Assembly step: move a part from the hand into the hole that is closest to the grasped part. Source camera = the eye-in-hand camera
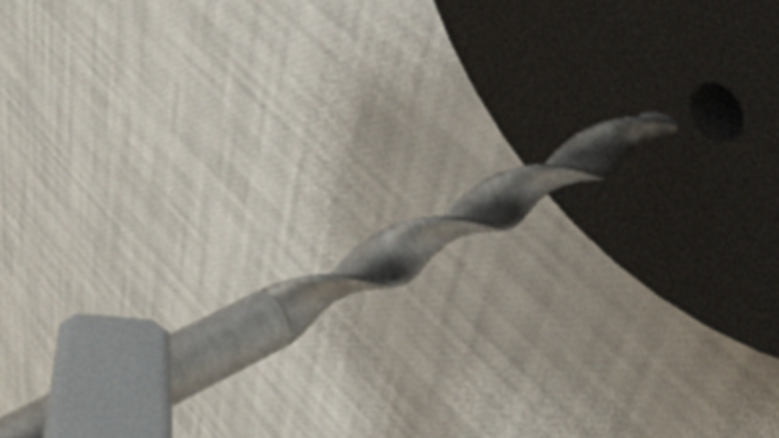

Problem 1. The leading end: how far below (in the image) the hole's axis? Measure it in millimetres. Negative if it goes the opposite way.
-1.0
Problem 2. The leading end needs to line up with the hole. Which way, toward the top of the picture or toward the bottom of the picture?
Down
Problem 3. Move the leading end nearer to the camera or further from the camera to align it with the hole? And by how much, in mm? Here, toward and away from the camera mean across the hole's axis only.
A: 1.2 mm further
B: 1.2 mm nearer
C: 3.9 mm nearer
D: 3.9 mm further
B
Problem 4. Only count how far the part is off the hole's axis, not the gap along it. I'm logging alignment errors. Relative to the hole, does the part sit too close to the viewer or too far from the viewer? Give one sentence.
It sits too far from the viewer.
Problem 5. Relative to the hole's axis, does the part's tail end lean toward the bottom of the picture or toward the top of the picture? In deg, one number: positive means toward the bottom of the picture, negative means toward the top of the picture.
0
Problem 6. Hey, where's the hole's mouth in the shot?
(716, 113)
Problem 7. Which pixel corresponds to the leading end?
(657, 123)
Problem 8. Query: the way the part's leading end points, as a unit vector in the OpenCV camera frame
[0.78, -0.36, 0.51]
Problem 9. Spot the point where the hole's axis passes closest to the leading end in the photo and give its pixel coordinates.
(679, 132)
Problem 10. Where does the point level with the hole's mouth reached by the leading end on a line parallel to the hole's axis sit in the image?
(693, 104)
